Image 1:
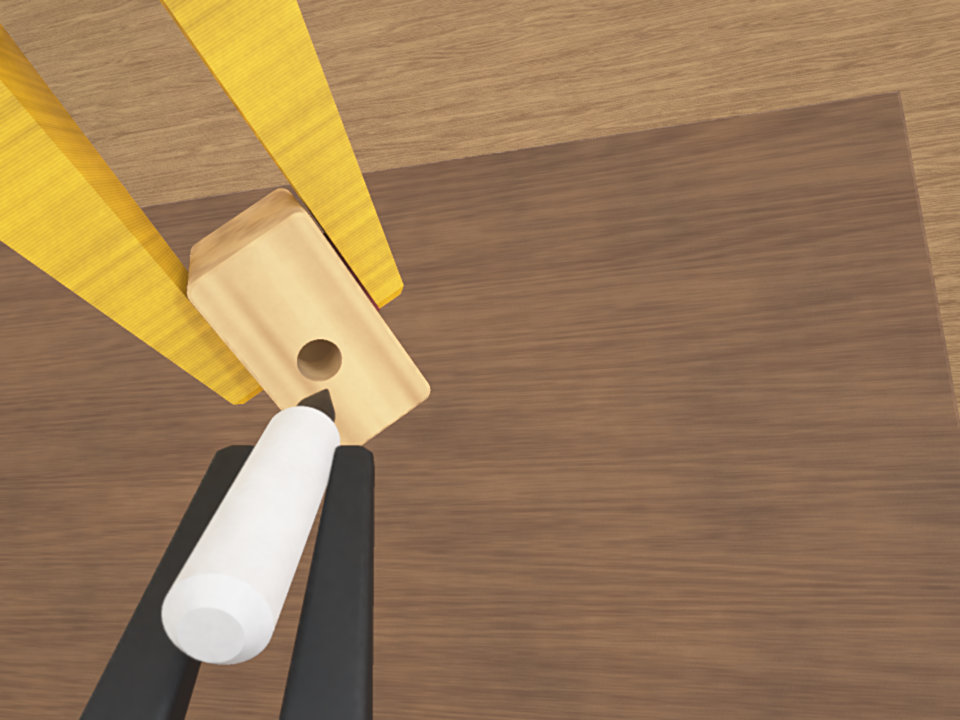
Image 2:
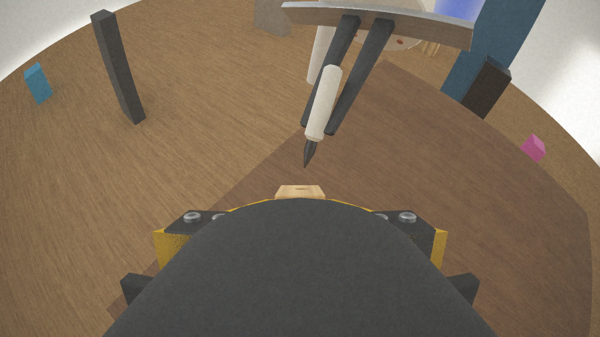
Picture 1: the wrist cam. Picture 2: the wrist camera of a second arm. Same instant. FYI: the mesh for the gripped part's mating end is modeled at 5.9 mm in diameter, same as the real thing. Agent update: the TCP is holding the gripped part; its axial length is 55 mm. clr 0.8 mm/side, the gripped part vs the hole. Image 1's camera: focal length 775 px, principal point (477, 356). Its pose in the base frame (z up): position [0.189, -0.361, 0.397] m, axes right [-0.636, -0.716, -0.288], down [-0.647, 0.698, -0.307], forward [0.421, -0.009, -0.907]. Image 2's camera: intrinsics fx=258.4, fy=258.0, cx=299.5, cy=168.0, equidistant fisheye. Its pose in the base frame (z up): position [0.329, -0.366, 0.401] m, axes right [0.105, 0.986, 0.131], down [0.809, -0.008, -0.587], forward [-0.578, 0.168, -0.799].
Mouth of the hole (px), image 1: (319, 360)
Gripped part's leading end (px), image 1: (326, 391)
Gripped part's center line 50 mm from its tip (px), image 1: (228, 597)
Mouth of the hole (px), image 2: (302, 188)
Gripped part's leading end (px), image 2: (304, 167)
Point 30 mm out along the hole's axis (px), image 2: (302, 131)
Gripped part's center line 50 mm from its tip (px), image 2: (331, 75)
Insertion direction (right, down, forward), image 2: [0.00, 1.00, 0.05]
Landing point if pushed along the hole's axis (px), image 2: (304, 188)
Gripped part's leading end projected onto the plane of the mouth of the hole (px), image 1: (317, 367)

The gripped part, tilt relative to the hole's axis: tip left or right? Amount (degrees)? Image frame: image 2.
Left, 16°

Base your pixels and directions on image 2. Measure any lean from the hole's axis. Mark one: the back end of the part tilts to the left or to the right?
right

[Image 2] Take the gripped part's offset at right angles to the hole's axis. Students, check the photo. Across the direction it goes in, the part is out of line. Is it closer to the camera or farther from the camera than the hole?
Farther

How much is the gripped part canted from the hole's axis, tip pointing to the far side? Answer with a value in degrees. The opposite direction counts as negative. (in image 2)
9
